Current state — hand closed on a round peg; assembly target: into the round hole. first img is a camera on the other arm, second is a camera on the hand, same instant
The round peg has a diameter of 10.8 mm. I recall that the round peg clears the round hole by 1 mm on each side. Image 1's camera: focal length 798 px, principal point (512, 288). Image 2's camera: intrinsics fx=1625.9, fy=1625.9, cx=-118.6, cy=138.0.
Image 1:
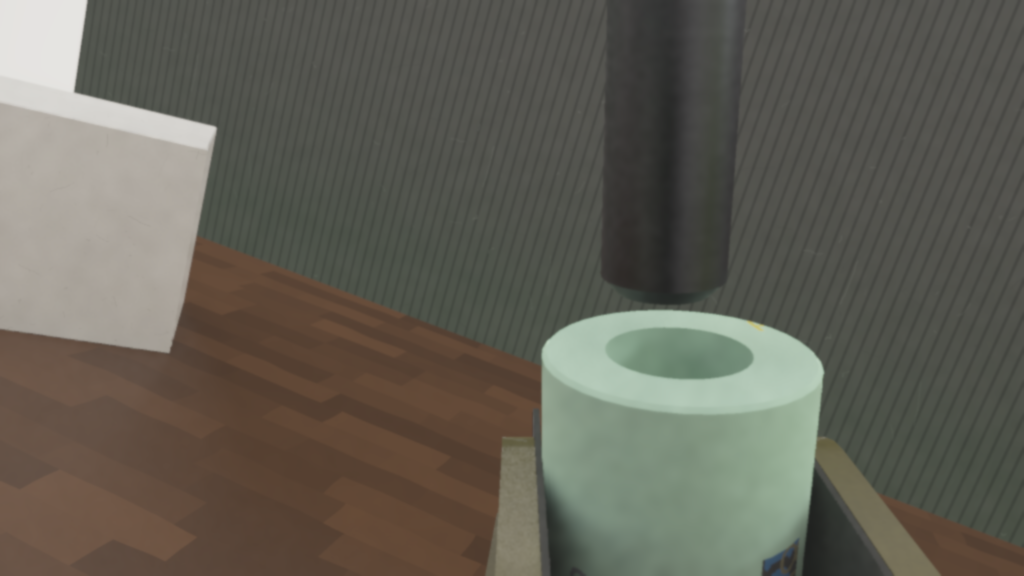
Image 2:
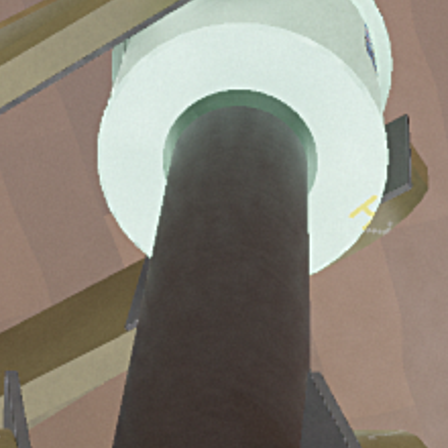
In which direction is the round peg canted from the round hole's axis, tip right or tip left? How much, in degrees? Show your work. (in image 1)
Tip at (662, 291)
20 mm back along its center line: (673, 53)
If it were straight, that would be at (672, 53)
The difference has a component of 0.5 px right
At about 12.63 px/mm, that's 0.5 / 12.63 = 0.0 mm
Its tail end leans asin(0.0 / 20) = 0° that way
So: 0°

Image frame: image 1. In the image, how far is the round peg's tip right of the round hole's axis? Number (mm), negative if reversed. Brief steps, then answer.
Tip at (662, 291), round hole at (678, 351)
Gap along the axis ≈ 5.2 mm
Pushed straight in, it lands at (659, 347)
Its miss has a component of 18.4 px left
Scale that way ≈ 11.48 px/mm
Offset = 18.4 / 11.48 = 1.6 mm
So: -1.6

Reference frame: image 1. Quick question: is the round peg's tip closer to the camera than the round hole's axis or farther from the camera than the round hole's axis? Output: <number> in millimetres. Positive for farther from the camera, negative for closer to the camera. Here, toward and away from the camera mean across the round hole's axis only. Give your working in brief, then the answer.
Image 1: tip at (662, 291), round hole at (678, 351)
Image 2: tip at (238, 163), round hole at (239, 161)
Let g be the gap along the axis, d the offset away from image 1's camera, and s the offset to the right in image 1
s ≈ -1.6 mm
In image 1 it looks 5.1 mm out along the axis: 0.94 g + 0.35 d = 5.1
In image 2 it looks 0.0 mm across the axis (right is positive): 0.9 d + 0.44 s = 0.0
Solving: g = 5.1 mm, d = 0.8 mm
So: +0.8
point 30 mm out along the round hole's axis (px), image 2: (223, 317)
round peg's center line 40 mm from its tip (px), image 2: (216, 403)
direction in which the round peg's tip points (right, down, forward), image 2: [0.23, -0.34, 0.91]
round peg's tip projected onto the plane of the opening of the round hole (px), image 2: (241, 141)
